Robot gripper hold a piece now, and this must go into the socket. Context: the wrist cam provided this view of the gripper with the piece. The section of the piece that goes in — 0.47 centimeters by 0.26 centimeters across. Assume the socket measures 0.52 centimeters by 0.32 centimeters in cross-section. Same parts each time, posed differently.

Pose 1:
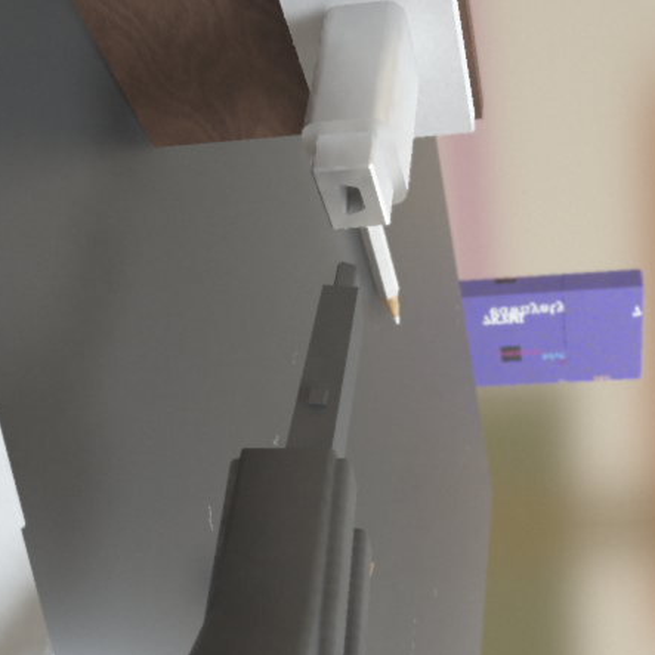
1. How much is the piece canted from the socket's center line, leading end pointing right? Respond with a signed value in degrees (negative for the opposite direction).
2
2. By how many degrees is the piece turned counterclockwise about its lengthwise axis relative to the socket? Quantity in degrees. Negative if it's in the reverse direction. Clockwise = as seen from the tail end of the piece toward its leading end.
-9
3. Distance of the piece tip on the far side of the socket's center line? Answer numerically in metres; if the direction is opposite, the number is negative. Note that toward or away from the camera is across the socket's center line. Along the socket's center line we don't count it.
0.0065
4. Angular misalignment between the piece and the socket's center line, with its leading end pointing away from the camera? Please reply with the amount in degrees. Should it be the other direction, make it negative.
-2
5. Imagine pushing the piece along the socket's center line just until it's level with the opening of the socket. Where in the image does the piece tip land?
(354, 236)

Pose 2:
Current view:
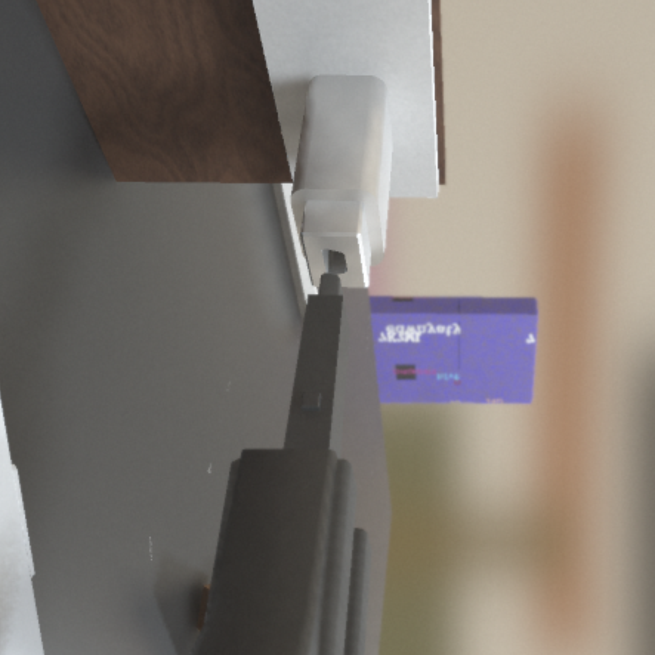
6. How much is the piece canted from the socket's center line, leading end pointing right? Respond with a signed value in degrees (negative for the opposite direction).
0
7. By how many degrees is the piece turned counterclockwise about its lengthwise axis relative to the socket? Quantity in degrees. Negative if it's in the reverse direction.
0
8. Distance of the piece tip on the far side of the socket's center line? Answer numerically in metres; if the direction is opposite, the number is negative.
0.0000
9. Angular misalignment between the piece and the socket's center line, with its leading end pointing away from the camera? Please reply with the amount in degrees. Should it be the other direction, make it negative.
0
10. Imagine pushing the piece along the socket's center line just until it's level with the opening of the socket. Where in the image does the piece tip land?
(335, 262)

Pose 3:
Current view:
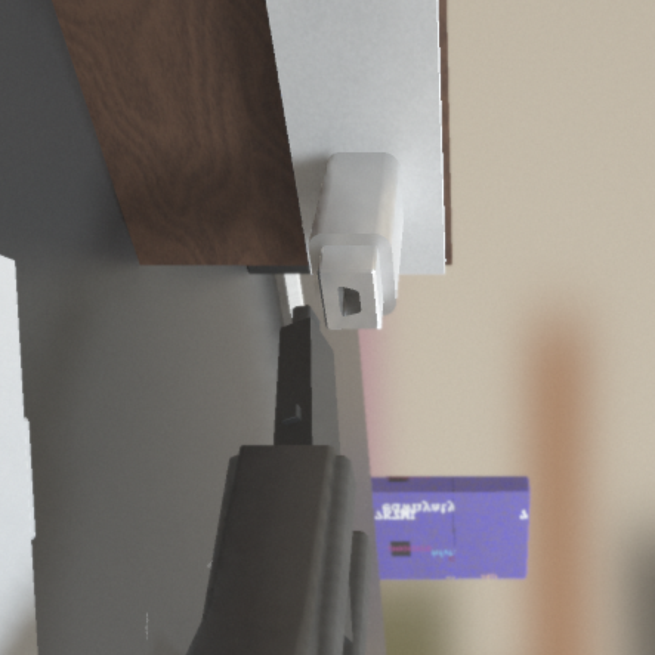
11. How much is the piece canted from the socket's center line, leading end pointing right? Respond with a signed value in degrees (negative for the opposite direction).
-7
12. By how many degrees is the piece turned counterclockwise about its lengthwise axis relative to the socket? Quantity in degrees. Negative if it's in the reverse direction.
20
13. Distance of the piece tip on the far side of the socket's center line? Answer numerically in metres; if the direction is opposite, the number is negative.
0.0019
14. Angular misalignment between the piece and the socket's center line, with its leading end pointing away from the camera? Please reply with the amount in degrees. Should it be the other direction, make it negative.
-3
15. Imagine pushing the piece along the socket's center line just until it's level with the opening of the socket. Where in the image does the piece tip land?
(309, 303)

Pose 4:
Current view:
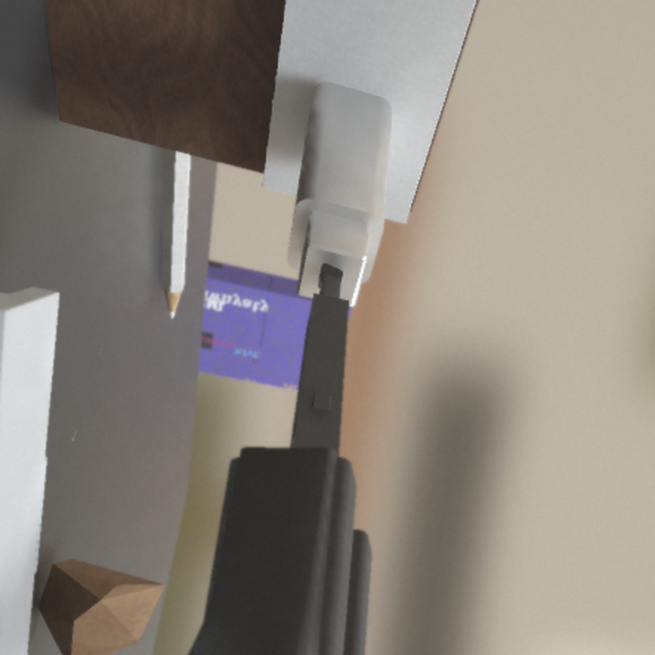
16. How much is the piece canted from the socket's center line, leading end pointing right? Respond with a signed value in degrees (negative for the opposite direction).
0
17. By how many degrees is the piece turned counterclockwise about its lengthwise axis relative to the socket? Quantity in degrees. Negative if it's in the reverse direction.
0
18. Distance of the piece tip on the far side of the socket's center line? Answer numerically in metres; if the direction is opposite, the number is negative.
0.0001
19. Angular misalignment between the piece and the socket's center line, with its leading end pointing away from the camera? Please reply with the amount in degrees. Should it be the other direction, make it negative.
0
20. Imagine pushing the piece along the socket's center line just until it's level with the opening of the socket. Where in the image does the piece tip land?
(331, 278)
